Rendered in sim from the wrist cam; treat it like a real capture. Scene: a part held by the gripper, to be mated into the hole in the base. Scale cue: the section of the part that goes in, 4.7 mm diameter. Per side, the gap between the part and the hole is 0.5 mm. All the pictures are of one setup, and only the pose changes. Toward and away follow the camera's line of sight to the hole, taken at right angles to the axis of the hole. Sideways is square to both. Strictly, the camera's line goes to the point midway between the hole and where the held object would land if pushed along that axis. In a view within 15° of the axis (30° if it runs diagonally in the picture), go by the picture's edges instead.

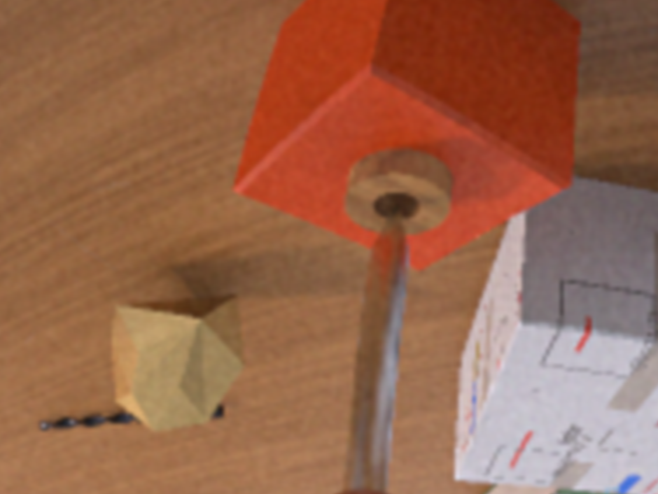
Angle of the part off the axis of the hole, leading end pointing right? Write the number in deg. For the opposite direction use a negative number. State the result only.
0
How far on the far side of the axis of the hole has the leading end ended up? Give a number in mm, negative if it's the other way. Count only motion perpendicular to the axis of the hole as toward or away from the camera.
0.0

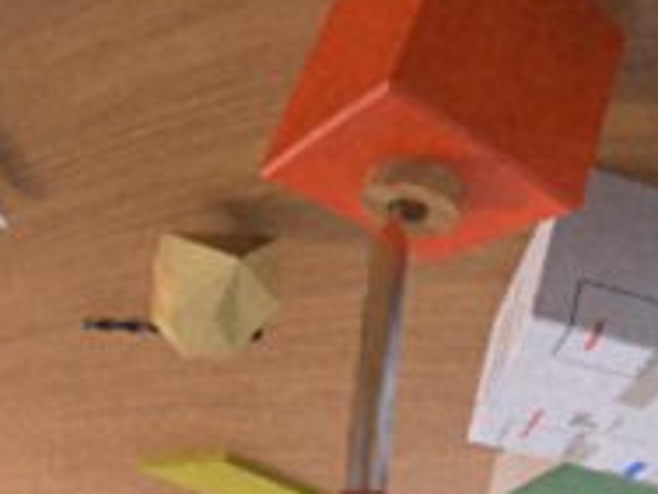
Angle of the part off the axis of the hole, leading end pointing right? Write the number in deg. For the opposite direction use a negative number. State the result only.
-7
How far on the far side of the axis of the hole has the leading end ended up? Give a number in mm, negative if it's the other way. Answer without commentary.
-3.1

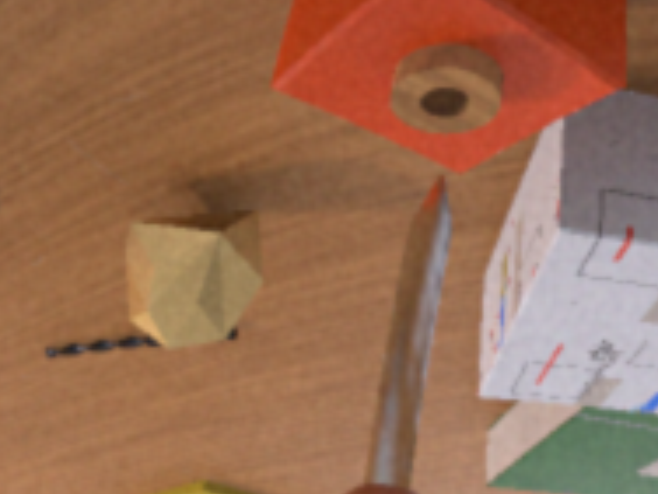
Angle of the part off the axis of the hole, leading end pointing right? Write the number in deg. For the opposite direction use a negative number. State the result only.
5
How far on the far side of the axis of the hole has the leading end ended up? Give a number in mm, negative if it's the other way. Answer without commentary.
2.1

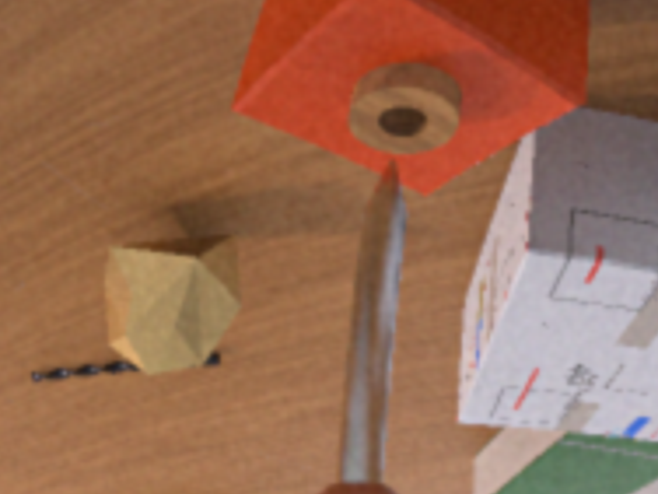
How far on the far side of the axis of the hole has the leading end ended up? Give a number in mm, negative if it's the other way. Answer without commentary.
-1.2

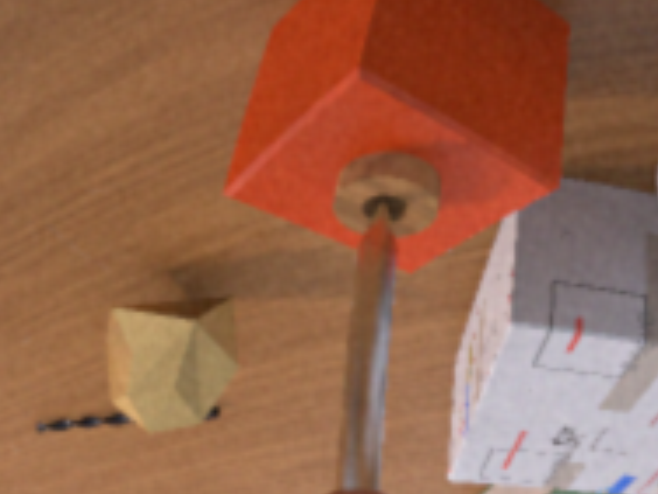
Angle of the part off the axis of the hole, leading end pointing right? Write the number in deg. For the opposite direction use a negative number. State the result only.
-1
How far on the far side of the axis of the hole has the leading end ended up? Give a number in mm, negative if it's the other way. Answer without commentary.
-1.5

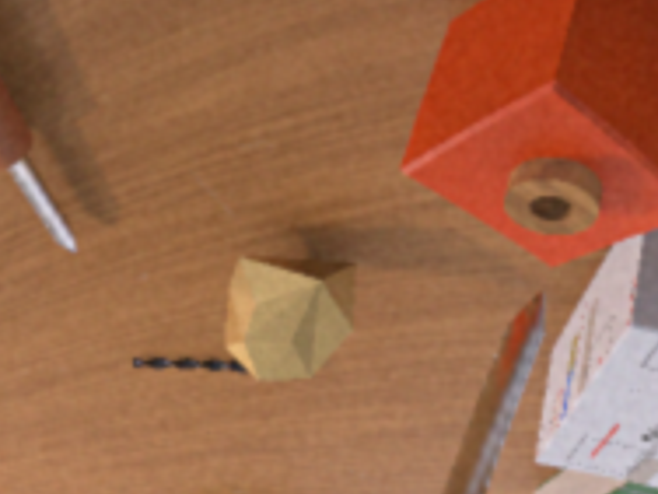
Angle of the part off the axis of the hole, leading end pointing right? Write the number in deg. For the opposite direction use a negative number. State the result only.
8
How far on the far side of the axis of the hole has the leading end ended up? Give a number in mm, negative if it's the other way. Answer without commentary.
4.1

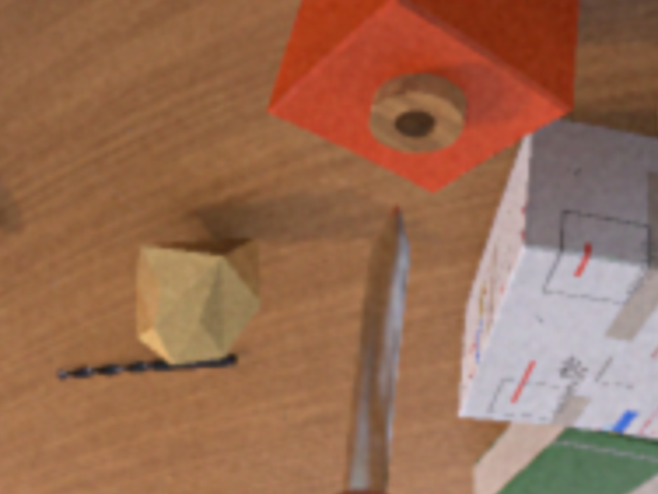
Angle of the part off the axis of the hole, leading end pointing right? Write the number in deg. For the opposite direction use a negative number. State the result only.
0
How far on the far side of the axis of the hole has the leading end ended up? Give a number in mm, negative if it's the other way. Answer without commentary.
-4.8

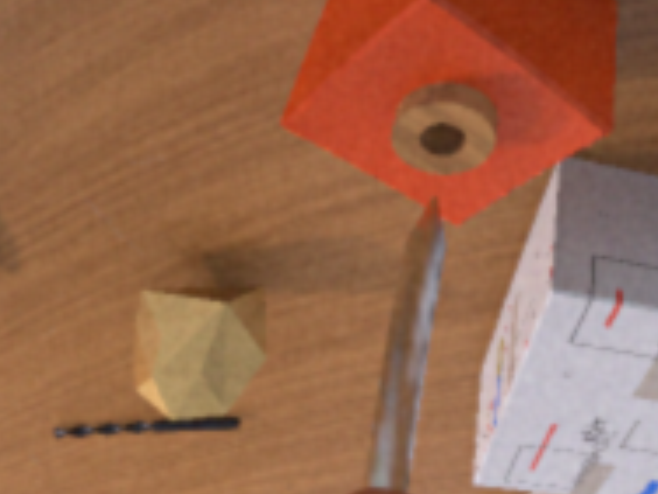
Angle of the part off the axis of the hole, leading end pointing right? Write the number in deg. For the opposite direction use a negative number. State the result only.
2
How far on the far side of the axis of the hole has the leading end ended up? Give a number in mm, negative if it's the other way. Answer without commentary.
1.2
